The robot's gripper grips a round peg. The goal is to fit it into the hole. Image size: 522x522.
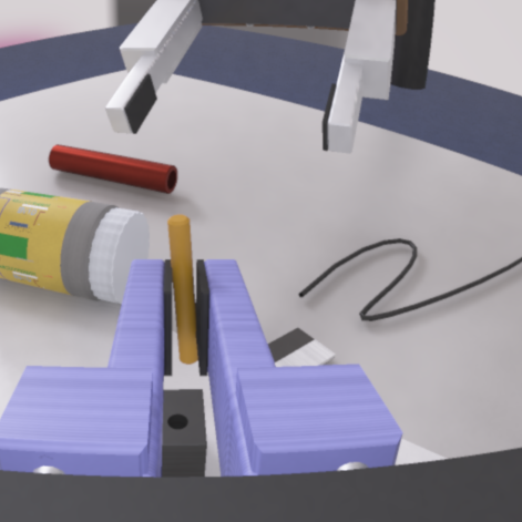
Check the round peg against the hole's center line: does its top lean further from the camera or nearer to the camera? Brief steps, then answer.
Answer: If it were straight, the round peg would be seen about 47° from end-on
It's seen about 50° from end-on
Its top leans 50 - 47 = 3° further from the camera, so its bottom points nearer to the camera
Final answer: Further
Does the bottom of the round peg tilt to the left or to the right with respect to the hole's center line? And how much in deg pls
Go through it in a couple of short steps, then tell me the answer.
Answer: Bottom at (189, 359)
30 mm back along its center line: (182, 271)
If it were straight, that would be at (191, 274)
The difference has a component of 8.7 px to the left
At about 3.84 px/mm, that's 8.7 / 3.84 = 2.3 mm
Its top leans asin(2.3 / 30) = 4° that way, so its bottom points to the right
Final answer: Right, 4°
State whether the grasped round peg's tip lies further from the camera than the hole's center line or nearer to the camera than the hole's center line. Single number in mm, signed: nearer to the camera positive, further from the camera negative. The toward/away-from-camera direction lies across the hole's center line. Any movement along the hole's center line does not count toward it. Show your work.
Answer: Bottom at (189, 359), hole at (177, 421)
Gap along the axis ≈ 29.1 mm
Pushed straight in, it lands at (187, 424)
Its miss has a component of 2.4 px nearer to the camera
Scale that way ≈ 2.29 px/mm
Offset = 2.4 / 2.29 = 1.0 mm
Final answer: 1.0
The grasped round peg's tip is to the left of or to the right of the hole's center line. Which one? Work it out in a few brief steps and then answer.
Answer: Bottom at (189, 359), hole at (177, 421)
Gap along the axis ≈ 29.1 mm
Pushed straight in, it lands at (187, 424)
Its miss has a component of 9.4 px to the right
Scale that way ≈ 3.05 px/mm
Offset = 9.4 / 3.05 = 3.1 mm
Final answer: Right
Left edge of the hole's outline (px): (167, 421)
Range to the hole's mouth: 18.2 cm
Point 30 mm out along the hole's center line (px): (178, 355)
